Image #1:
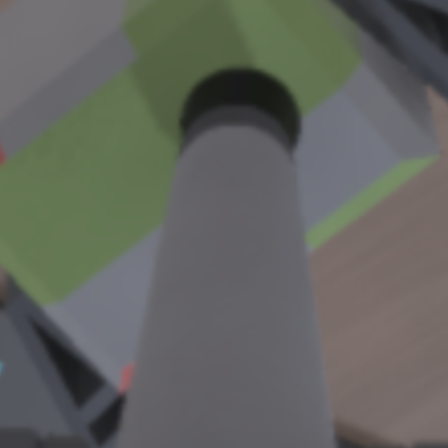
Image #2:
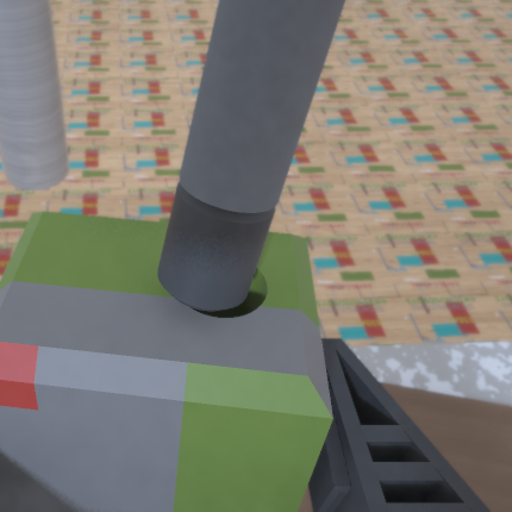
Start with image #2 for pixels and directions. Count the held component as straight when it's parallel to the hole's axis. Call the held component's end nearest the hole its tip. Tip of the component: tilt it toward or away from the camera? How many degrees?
Away, 10°
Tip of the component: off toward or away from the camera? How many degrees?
Toward, 10°
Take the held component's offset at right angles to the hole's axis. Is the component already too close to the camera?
Yes
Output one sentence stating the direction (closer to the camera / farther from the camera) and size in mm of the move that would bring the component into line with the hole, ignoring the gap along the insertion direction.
Move it 2.0 mm farther from the camera.
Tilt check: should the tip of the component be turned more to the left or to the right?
right
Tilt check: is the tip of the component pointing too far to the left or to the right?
left
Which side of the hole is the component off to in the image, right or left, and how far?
Left, 1.9 mm
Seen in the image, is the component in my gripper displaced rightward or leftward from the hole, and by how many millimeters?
Leftward, 1.9 mm
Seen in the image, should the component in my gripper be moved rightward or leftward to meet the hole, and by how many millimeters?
Rightward, 1.9 mm
